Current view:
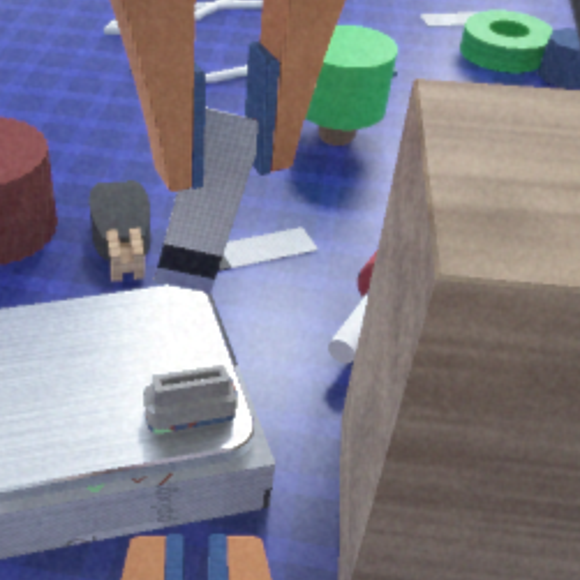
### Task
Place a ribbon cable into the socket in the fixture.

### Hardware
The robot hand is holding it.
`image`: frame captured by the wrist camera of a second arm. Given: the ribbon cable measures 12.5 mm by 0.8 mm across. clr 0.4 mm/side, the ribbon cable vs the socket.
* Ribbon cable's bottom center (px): x=182, y=287
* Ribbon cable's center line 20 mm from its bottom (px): x=205, y=207
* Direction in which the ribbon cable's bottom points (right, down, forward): [-0.24, 0.74, 0.63]
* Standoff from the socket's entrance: 18.7 mm
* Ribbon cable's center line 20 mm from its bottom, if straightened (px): x=182, y=209
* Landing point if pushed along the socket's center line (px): x=181, y=350

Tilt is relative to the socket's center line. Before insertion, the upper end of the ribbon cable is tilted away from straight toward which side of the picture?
Right

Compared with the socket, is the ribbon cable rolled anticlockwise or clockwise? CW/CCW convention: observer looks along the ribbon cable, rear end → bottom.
Clockwise

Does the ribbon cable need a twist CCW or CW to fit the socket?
It needs a 14° twist CCW.

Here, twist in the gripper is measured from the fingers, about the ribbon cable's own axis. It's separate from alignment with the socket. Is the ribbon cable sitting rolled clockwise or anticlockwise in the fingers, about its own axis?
Clockwise

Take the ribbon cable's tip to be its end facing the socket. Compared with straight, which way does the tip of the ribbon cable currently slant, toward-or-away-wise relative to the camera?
Toward the camera

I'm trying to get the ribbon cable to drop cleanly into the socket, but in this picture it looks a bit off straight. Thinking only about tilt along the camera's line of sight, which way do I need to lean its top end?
Toward the camera

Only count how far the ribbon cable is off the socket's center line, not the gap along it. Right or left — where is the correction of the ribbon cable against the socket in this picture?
Right

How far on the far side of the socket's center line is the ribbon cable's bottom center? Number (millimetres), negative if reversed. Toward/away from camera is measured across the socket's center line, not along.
8.6
